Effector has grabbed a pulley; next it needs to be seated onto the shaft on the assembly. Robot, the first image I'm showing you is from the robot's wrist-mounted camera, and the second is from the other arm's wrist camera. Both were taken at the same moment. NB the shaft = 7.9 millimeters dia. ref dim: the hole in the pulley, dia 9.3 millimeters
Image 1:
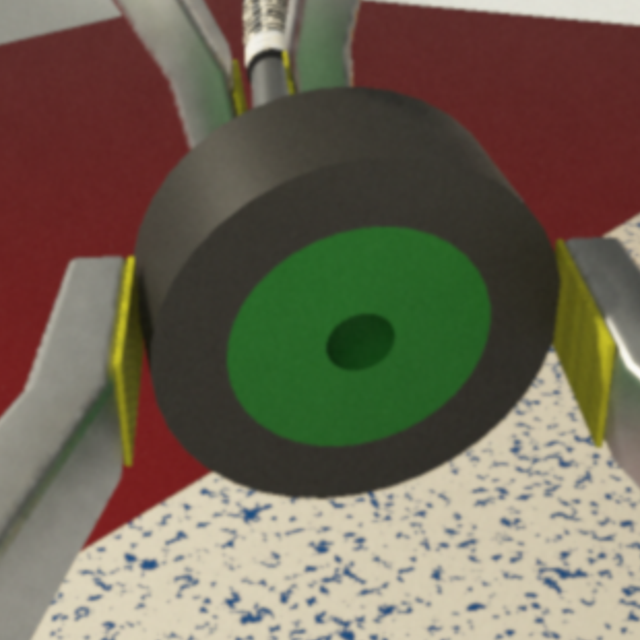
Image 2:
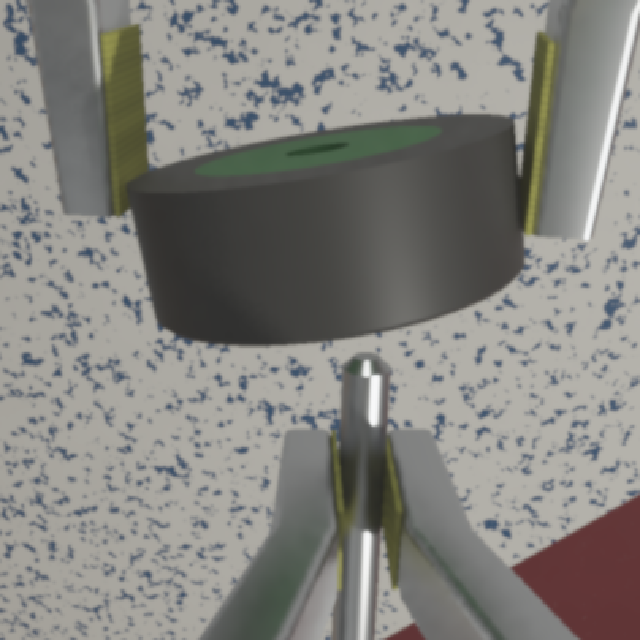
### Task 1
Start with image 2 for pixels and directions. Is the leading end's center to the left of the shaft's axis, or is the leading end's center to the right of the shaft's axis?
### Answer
left
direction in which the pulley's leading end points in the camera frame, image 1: [-0.19, -0.51, 0.84]
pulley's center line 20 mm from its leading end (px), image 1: (360, 342)
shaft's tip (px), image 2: (366, 356)
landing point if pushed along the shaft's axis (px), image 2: (334, 366)
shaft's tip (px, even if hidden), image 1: (285, 239)
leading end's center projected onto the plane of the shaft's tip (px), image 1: (315, 209)
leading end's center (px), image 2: (337, 284)
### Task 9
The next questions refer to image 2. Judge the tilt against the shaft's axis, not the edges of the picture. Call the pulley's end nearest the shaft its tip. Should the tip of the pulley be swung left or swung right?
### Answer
It should be swung left.
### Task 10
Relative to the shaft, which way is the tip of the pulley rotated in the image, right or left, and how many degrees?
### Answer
Right, 10.3 degrees
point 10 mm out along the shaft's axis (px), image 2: (369, 296)
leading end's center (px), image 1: (321, 257)
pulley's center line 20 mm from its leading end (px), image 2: (316, 150)
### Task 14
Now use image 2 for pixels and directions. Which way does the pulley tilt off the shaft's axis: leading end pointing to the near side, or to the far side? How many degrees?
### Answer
near side, 0.4°
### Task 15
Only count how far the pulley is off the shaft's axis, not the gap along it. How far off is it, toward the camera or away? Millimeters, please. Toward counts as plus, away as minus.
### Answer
+5.1 mm
